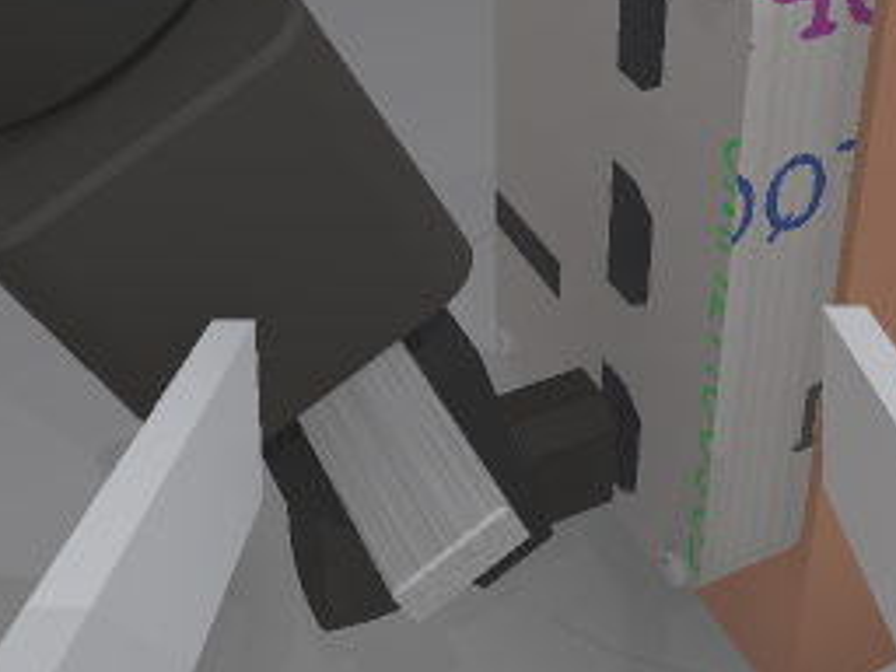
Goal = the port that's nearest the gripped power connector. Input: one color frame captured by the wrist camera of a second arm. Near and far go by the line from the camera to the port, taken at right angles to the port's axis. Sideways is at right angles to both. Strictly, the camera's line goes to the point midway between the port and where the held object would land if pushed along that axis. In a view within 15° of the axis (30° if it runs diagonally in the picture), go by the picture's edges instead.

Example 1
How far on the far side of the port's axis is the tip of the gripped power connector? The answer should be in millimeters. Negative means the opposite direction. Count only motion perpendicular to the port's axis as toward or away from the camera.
-0.1
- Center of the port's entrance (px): [619, 433]
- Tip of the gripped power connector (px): [597, 440]
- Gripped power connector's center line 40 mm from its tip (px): [342, 535]
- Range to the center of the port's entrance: 23.2 cm
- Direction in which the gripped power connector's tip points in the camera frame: [0.89, -0.21, 0.41]
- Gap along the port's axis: 3.6 mm
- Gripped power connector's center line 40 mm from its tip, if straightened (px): [341, 534]
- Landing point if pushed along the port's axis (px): [619, 433]
